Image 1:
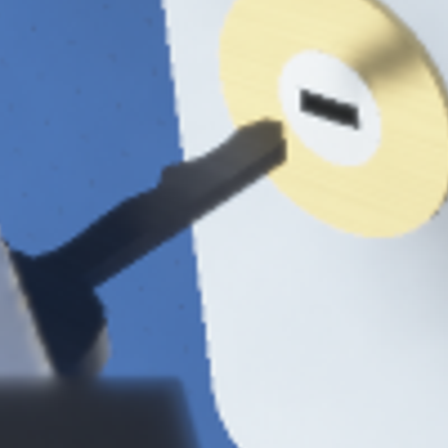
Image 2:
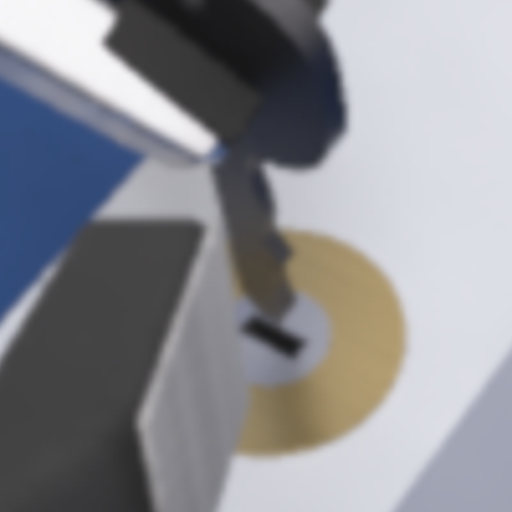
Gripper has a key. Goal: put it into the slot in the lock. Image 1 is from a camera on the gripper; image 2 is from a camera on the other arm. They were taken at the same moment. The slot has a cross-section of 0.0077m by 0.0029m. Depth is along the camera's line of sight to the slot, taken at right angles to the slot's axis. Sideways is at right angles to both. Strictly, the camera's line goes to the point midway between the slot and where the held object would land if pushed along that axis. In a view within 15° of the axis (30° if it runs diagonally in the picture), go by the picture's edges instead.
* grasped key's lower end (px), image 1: (276, 130)
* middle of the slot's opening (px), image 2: (273, 336)
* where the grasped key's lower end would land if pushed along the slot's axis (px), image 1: (316, 103)
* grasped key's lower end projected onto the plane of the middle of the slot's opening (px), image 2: (284, 344)
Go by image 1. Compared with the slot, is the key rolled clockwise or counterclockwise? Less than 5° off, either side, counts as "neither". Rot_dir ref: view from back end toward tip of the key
neither
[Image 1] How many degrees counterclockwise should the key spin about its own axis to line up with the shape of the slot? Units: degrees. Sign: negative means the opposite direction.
0
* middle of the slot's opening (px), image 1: (329, 108)
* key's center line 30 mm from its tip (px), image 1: (71, 263)
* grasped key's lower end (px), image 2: (278, 313)
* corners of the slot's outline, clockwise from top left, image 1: (299, 87), (358, 106), (360, 131), (301, 111)
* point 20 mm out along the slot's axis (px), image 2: (250, 233)
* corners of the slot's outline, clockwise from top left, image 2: (252, 312), (308, 342), (293, 360), (237, 331)
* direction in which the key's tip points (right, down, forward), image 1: [0.75, -0.44, 0.50]
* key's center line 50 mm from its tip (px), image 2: (208, 19)
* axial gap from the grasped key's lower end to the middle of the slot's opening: 6.4 mm
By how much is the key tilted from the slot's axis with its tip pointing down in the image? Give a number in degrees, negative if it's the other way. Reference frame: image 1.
+1
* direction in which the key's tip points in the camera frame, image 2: [0.02, 0.51, 0.86]
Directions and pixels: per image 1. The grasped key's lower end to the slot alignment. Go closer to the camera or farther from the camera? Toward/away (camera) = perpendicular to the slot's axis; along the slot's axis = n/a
closer
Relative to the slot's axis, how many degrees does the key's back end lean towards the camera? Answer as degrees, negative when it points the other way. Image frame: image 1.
+1
